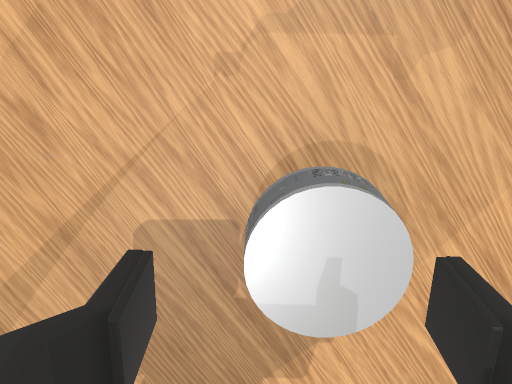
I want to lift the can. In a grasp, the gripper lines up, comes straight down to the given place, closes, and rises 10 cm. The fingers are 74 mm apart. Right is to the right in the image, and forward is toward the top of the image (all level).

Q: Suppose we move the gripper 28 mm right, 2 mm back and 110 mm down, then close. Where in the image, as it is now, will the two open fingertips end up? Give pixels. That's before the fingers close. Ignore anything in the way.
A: (259, 174) and (407, 177)

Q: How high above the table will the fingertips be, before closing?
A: 20 mm

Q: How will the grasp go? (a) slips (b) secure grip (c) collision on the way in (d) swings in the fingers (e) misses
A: a

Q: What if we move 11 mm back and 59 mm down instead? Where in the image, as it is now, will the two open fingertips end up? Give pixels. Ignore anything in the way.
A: (189, 231) and (373, 235)
